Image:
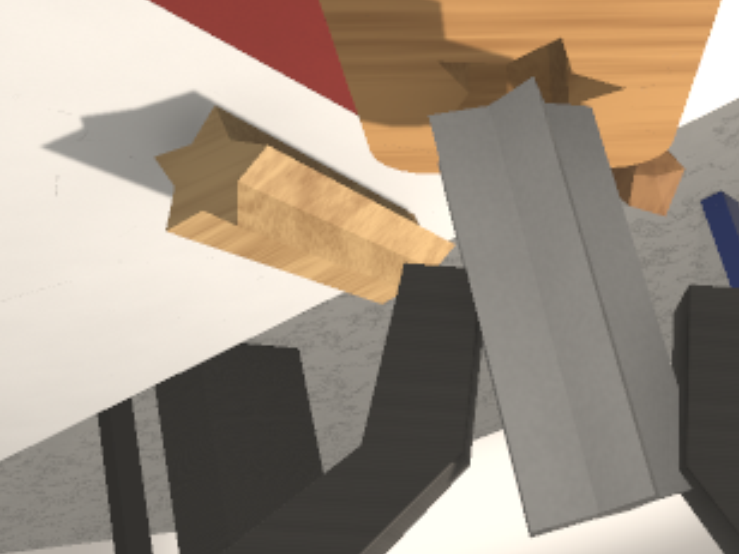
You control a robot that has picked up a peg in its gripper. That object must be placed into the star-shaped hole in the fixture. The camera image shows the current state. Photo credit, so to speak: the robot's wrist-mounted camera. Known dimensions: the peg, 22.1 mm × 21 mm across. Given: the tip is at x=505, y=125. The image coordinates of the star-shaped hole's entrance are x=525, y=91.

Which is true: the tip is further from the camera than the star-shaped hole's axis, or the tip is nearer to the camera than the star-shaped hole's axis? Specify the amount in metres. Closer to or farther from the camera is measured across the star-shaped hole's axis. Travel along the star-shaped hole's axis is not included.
0.004 m further
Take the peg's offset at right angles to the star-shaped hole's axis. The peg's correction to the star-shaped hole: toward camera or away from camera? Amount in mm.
Toward camera, 4 mm.
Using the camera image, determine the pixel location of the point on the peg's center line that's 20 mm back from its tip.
x=544, y=268
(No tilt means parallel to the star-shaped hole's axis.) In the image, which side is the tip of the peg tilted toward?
Left
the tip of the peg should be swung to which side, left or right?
right
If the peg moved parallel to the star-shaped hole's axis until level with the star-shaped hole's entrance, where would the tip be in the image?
x=504, y=108
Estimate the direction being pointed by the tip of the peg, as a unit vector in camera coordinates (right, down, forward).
[-0.27, -0.91, 0.30]
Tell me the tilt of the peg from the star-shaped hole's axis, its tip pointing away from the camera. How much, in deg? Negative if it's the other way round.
-1
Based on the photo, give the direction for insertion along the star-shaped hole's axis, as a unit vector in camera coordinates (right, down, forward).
[-0.07, -0.94, 0.34]
